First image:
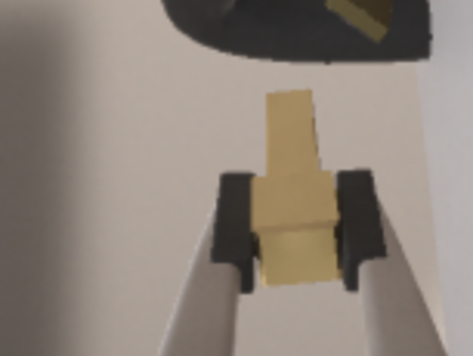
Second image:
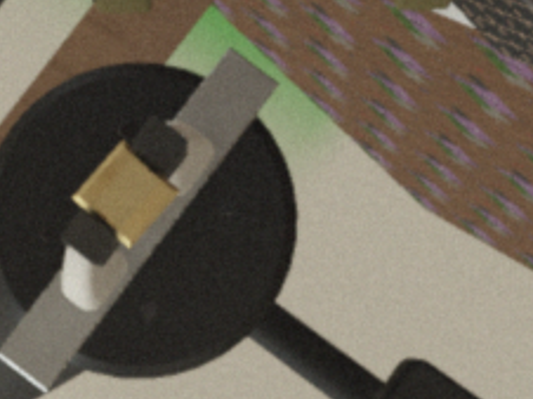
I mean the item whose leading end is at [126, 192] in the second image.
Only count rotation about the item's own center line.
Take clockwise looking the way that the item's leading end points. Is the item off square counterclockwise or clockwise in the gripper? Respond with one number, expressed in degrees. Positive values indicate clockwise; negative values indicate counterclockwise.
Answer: -4
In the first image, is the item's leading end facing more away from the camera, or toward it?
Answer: away
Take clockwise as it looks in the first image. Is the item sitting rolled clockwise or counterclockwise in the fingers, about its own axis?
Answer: counterclockwise
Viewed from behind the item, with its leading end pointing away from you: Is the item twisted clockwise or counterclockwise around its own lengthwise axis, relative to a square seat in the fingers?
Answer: counterclockwise
